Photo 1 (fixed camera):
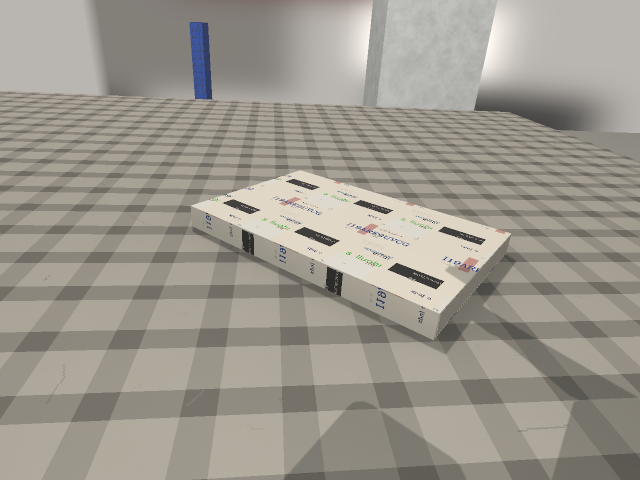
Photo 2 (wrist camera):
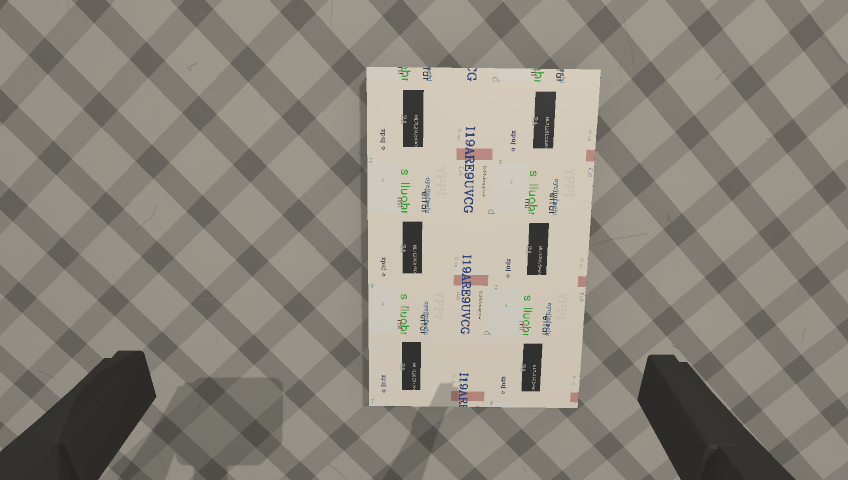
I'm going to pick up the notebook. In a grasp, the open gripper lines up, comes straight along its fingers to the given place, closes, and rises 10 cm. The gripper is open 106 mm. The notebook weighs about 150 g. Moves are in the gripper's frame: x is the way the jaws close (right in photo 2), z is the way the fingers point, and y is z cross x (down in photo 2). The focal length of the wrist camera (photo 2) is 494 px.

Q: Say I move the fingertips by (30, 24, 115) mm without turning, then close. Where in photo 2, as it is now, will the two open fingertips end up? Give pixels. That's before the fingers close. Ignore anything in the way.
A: (359, 246) and (595, 248)

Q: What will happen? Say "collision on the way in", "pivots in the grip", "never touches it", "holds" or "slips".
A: holds

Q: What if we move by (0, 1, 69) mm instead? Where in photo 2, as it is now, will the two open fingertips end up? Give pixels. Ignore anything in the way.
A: (252, 243) and (561, 245)
